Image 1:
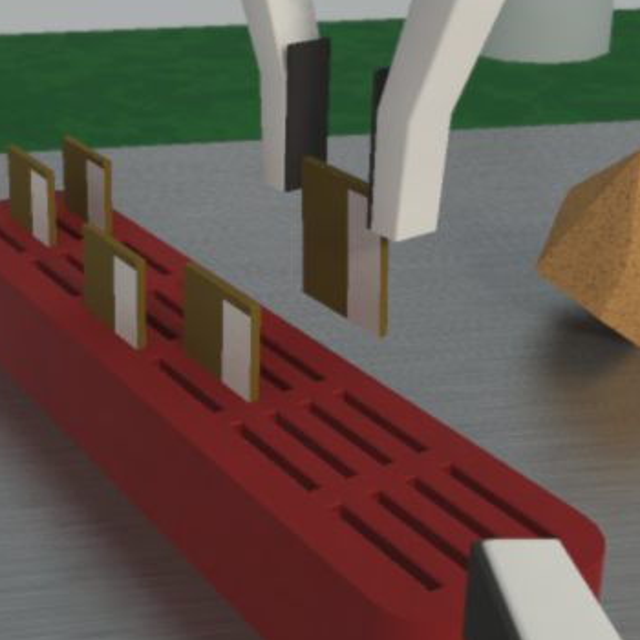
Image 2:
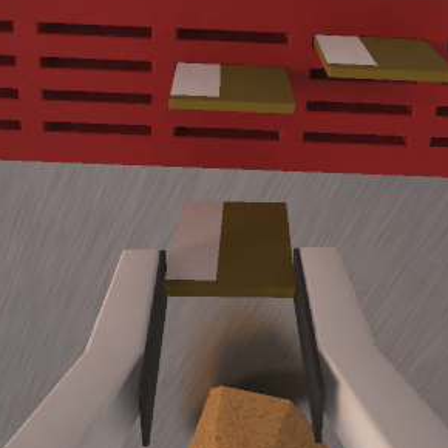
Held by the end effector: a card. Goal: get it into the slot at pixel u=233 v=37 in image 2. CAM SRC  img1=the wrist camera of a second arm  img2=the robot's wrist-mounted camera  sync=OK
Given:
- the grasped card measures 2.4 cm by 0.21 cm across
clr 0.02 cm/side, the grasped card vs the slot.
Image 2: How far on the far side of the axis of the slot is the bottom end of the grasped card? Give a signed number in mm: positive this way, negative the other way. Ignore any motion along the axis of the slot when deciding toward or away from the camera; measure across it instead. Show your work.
Image 2: leading end at (234, 205), slot at (233, 37)
Image 1: leading end at (343, 313), slot at (185, 382)
Let g be the gap along the axis, d the offset away from image 2's camera, and s the offset to the right in image 2
s ≈ -0.9 mm
In image 2 it looks 39.2 mm out along the axis: 0.3 g + 0.95 d + 0.01 s = 39.2
In image 1 it looks 14.3 mm out along the axis: 0.88 g + 0.28 d + 0.39 s = 14.3
Solving: g = 3.9 mm, d = 40.0 mm
So: 40.0
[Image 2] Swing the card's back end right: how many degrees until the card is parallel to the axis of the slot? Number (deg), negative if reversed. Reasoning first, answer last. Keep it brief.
Leading end at (234, 205)
30 mm back along its center line: (229, 285)
If it were straight, that would be at (236, 297)
The difference has a component of 6.7 px left
At about 5.41 px/mm, that's 6.7 / 5.41 = 1.2 mm
Its back end leans asin(1.2 / 30) = 2° that way, so its leading end points right
So: 2
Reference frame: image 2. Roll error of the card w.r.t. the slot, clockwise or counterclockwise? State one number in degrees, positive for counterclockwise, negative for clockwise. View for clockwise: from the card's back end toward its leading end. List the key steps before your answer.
Across its leading end, its midline runs from (183, 205) to (286, 206)
Matched to the slot, that would run from (183, 202) to (285, 208)
So it's rolled about 3° counterclockwise
So: 3
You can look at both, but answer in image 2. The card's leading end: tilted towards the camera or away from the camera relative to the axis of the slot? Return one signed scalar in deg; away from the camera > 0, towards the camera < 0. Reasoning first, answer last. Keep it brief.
Leading end at (234, 205)
30 mm back along its center line: (229, 285)
If it were straight, that would be at (236, 297)
The difference has a component of 11.2 px towards the camera
At about 4.37 px/mm, that's 11.2 / 4.37 = 2.6 mm
Its back end leans asin(2.6 / 30) = 5° that way, so its leading end points away from the camera
So: 5
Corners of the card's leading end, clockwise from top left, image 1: (303, 293), (310, 290), (387, 335), (379, 339)
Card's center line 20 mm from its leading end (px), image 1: (343, 227)
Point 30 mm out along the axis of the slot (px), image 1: (185, 238)
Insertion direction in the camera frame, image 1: [0.01, 0.95, 0.31]
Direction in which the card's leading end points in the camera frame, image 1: [0.06, 0.92, 0.39]
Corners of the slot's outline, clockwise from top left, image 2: (176, 29), (289, 34), (288, 44), (176, 39)
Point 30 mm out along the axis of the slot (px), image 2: (235, 90)
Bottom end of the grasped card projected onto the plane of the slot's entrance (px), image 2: (234, 195)
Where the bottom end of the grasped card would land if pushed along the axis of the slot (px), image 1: (342, 331)
